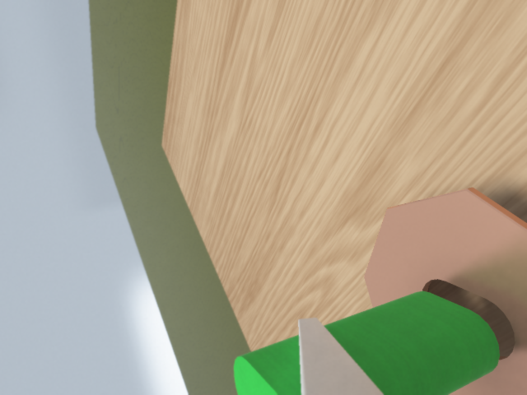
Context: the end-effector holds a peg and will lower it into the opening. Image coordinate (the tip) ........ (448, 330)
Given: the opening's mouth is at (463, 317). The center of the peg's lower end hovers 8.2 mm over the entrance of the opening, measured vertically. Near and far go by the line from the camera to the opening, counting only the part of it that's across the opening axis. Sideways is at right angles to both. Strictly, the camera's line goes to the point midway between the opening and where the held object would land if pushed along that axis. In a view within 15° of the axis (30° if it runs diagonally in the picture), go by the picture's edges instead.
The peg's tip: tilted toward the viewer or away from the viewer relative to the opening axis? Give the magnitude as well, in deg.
Away, 1 deg

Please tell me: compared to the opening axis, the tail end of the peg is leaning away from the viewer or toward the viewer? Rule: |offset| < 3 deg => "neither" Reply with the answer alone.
neither

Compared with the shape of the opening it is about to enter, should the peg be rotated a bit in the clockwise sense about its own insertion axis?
Yes

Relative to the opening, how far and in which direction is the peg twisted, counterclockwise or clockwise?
It's twisted 3° counterclockwise.

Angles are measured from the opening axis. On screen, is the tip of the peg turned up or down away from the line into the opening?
down

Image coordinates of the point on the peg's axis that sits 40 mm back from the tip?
(334, 379)

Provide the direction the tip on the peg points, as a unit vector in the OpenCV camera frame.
[0.88, -0.16, 0.45]

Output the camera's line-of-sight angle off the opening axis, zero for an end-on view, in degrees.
46 deg

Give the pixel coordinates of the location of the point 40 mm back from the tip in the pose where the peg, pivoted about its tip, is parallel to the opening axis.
(335, 386)

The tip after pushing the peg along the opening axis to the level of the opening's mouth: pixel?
(467, 320)

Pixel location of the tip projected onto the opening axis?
(444, 326)

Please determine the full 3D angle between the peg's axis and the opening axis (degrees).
2 deg
